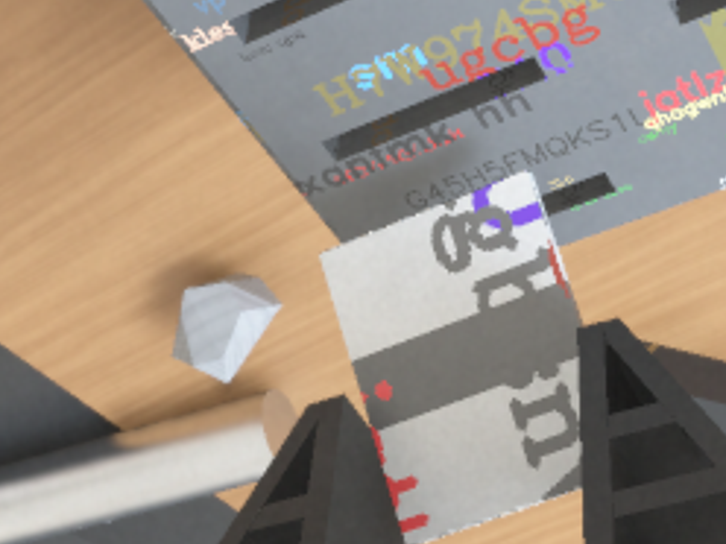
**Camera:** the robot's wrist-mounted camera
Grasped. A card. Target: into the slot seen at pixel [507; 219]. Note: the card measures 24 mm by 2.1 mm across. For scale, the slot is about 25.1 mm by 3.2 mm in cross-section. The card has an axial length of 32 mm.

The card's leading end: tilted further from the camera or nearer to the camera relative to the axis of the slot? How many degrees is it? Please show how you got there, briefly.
If it were straight, the card would be seen about 44° from end-on
It's seen about 74° from end-on
Its rear end leans 74 - 44 = 30° further from the camera, so its leading end points nearer to the camera
=> Nearer, 30 deg
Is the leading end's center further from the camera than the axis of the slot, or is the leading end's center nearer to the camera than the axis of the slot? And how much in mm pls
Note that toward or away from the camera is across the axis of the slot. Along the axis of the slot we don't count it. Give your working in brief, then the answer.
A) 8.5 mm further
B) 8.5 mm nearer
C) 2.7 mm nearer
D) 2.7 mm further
Leading end at (423, 213), slot at (507, 219)
Gap along the axis ≈ 7.9 mm
Pushed straight in, it lands at (425, 162)
Its miss has a component of 56.4 px nearer to the camera
Scale that way ≈ 6.67 px/mm
Offset = 56.4 / 6.67 = 8.5 mm
=> B
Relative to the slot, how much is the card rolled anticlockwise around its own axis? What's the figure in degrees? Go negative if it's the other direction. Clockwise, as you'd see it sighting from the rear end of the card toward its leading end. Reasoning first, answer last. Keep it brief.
Across its leading end, its midline runs from (322, 254) to (529, 170)
Matched to the slot, that would run from (325, 255) to (526, 169)
So it's rolled about 4° clockwise
=> -4
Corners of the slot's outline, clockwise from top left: (402, 246), (604, 171), (616, 191), (416, 264)
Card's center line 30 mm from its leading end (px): (512, 490)
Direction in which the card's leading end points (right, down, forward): [-0.30, -0.92, 0.24]
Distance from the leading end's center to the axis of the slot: 12.4 mm
